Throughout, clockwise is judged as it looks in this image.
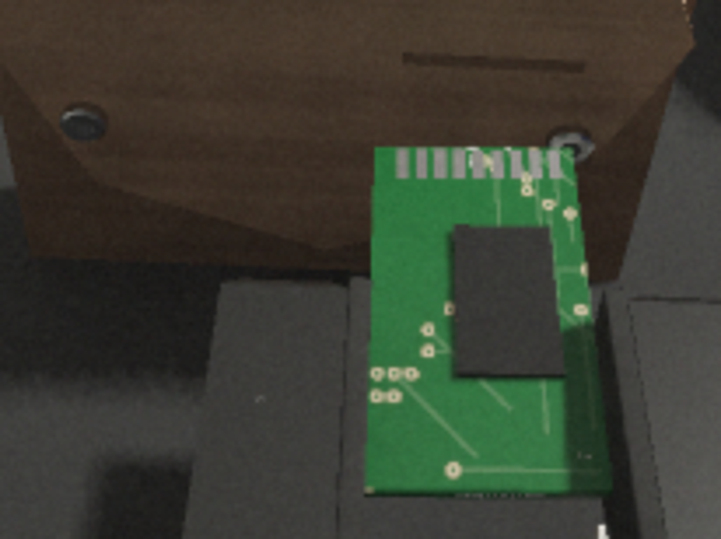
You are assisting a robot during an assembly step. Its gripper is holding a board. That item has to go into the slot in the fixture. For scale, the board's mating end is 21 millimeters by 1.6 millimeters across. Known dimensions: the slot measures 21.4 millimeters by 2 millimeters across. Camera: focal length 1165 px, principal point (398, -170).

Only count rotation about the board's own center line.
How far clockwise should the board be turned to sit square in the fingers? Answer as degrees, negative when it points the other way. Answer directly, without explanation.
+4
